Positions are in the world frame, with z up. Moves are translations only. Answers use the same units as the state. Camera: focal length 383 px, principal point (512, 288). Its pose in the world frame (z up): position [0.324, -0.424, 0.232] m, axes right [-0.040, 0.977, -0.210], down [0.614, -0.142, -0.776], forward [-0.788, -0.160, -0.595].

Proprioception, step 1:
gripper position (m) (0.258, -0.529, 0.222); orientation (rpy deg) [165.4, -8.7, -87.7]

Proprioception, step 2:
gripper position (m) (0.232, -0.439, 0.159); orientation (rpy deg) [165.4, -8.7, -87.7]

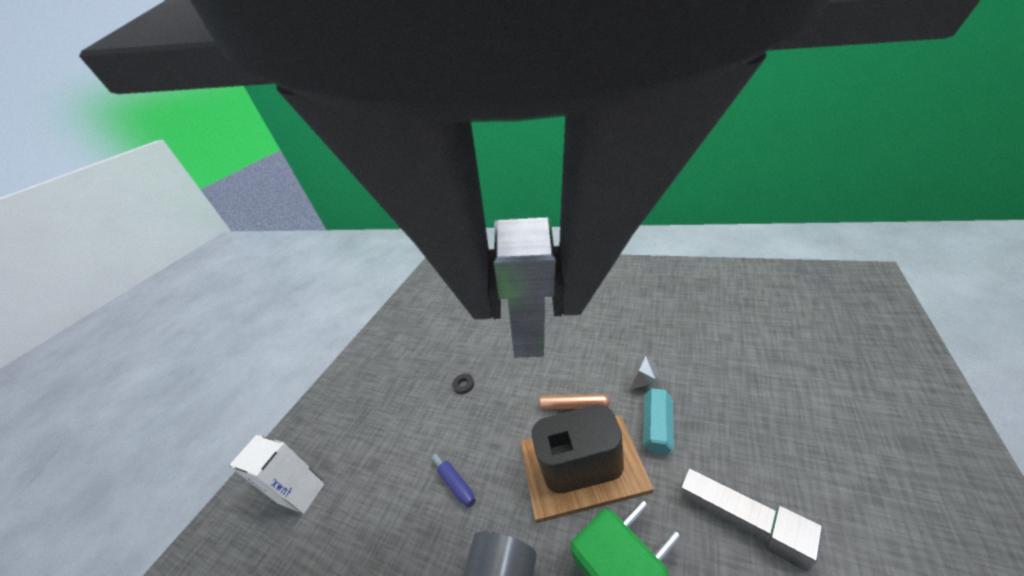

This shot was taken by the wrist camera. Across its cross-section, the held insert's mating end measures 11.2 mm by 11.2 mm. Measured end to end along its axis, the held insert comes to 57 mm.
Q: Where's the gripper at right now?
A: (0.232, -0.439, 0.159)
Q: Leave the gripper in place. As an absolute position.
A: (0.232, -0.439, 0.159)
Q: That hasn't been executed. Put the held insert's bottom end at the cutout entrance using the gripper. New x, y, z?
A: (0.221, -0.438, 0.070)
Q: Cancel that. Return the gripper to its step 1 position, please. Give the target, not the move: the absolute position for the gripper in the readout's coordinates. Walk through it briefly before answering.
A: Now at (0.232, -0.439, 0.159)
Move by (0.026, -0.090, 0.063)
x: 0.232 + 0.026 = 0.258
y: -0.439 - 0.090 = -0.529
z: 0.159 + 0.063 = 0.222
So: (0.258, -0.529, 0.222)
